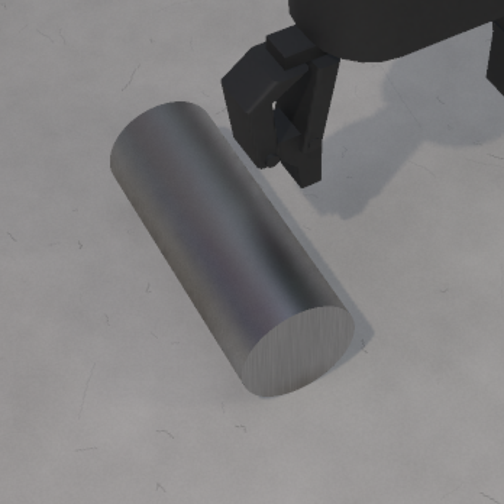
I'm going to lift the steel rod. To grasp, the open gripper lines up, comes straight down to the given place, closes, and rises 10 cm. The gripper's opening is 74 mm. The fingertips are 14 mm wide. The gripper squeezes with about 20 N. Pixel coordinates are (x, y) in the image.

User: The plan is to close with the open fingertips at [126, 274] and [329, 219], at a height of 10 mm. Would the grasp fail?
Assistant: No.
